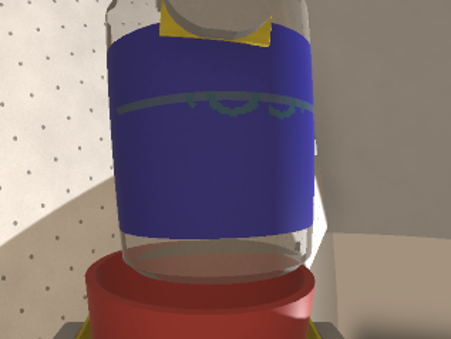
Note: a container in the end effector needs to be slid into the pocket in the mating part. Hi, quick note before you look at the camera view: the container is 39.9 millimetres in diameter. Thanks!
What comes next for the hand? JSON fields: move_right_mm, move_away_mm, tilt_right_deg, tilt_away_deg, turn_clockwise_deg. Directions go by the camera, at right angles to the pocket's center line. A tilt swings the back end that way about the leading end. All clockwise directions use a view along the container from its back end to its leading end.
{"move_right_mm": -3.5, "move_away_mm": -3.3, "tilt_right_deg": 4, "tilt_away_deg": -1, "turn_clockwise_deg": 0}
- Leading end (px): [217, 256]
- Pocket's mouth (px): [200, 266]
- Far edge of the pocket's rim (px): [202, 242]
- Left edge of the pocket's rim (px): [99, 265]
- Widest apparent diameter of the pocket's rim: 210 px
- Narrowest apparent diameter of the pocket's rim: 67 px
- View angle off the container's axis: 75.0°
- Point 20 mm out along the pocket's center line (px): [202, 169]
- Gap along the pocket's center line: 0.0014 m
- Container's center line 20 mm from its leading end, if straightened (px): [220, 163]
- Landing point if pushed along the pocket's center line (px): [217, 262]
